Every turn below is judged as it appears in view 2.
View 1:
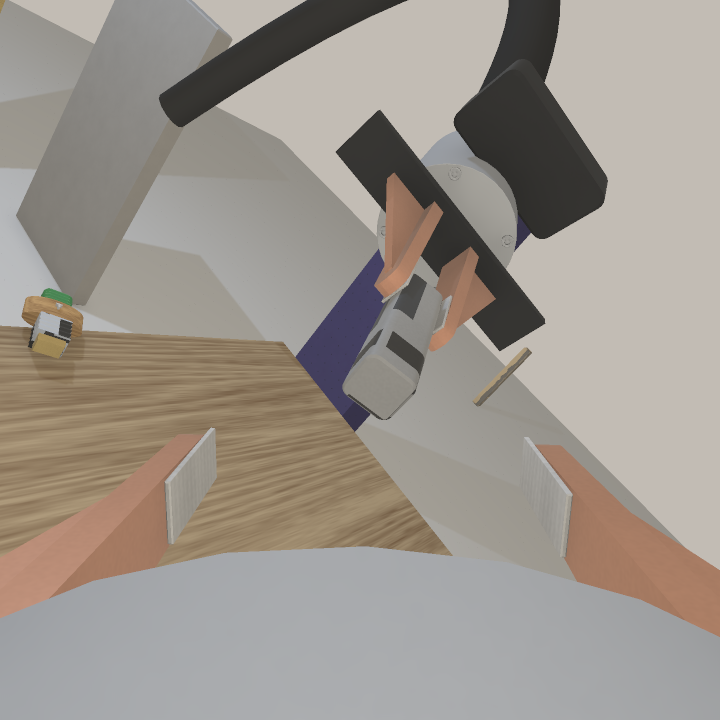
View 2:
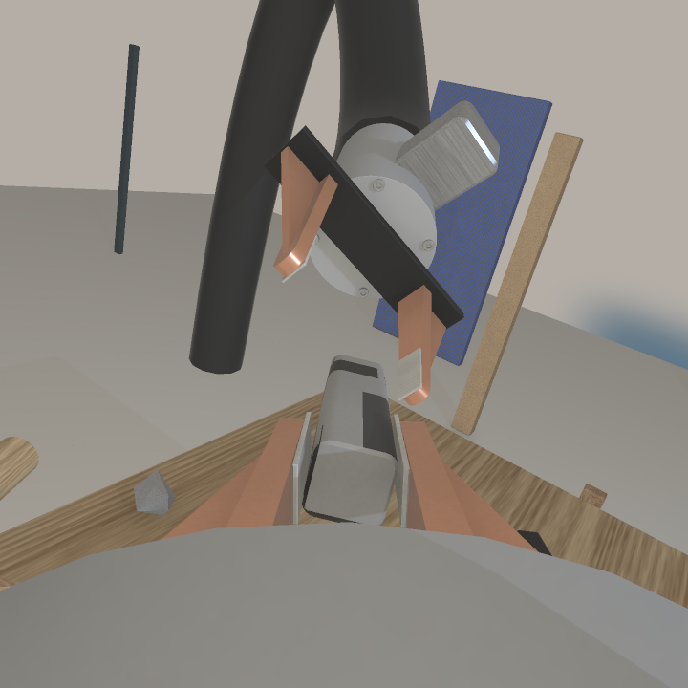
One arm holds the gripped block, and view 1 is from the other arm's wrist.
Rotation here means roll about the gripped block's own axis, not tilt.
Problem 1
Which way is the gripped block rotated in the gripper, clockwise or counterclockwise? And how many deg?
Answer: Clockwise, 12°
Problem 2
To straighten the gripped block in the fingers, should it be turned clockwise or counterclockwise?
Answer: Counterclockwise
